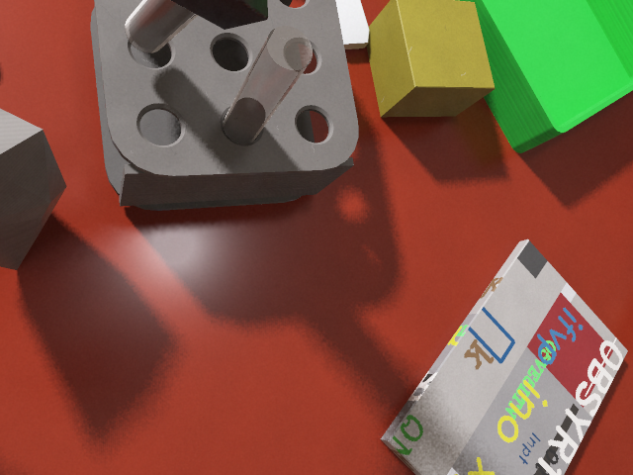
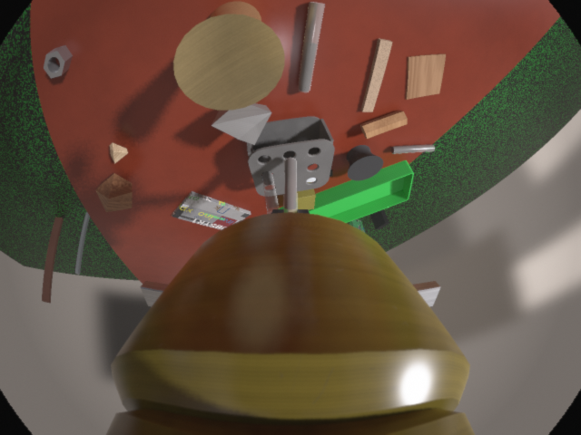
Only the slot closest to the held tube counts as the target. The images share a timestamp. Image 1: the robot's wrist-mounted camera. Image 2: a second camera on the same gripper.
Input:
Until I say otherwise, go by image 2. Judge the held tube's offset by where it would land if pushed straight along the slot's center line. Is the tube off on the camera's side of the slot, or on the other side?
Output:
the camera's side
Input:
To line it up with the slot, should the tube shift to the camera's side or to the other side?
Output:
the other side
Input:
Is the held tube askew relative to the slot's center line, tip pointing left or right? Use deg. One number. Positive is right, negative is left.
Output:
13
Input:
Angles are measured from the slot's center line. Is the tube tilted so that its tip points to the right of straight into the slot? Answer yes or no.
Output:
yes
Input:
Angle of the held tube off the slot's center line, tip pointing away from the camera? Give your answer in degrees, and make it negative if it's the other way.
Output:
-11
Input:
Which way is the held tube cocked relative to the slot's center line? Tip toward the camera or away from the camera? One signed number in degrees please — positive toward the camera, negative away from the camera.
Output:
11
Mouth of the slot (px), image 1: [151, 48]
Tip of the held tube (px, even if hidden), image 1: [144, 33]
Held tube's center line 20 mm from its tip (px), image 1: [168, 9]
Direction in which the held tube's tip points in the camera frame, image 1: [-0.59, 0.03, 0.81]
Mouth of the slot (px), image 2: [289, 155]
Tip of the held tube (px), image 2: [290, 160]
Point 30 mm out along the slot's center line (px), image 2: [295, 178]
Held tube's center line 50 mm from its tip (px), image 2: [290, 208]
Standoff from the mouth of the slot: 8.9 mm
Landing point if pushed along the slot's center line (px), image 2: [288, 153]
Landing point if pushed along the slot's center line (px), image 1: [142, 49]
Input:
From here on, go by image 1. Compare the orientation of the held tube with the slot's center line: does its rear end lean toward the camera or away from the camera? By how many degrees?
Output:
Toward, 8°
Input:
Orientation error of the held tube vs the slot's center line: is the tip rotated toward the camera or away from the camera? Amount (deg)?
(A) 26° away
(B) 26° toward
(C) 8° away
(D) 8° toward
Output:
C
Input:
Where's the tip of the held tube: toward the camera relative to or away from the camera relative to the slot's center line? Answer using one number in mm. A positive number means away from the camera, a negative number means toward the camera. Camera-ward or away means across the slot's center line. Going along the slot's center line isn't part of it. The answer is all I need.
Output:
-1.2
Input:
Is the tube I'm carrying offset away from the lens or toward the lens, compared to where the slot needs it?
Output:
It's offset toward the lens.
